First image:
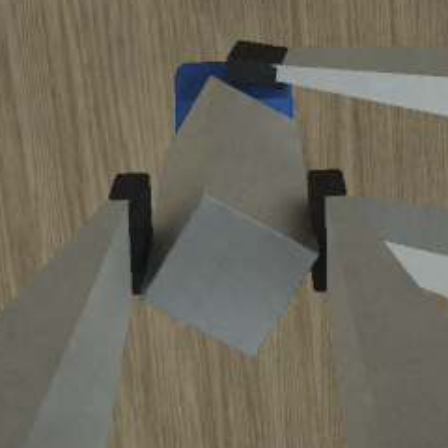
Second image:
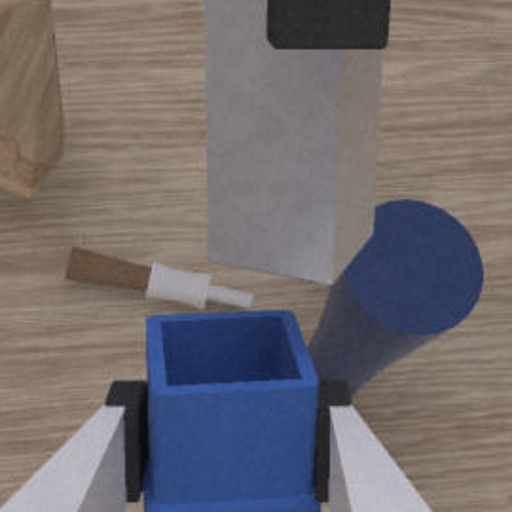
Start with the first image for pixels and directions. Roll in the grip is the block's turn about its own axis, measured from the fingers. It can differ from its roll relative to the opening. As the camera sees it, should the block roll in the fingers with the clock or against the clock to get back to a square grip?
against the clock

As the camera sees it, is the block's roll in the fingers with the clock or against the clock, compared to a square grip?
with the clock

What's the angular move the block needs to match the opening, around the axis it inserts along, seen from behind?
31 degrees counterclockwise

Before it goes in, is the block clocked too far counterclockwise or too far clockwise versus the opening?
clockwise

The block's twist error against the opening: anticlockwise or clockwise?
The twist error is clockwise.

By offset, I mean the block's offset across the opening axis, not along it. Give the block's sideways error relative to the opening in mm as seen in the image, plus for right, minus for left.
-1.1 mm

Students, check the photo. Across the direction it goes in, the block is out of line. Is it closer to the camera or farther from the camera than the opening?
Closer

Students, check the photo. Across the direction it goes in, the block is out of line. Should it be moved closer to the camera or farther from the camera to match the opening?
Farther
